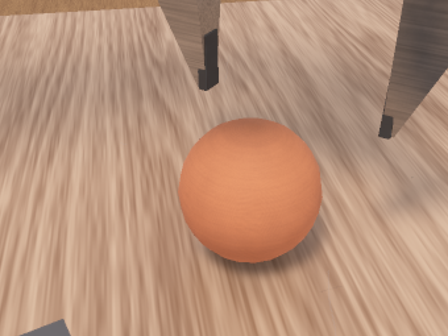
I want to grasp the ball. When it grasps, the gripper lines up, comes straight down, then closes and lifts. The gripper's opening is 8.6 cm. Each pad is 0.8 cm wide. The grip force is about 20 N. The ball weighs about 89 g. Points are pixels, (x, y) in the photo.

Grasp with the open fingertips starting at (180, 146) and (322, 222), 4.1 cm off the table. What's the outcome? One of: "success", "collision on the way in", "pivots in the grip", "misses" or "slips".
success
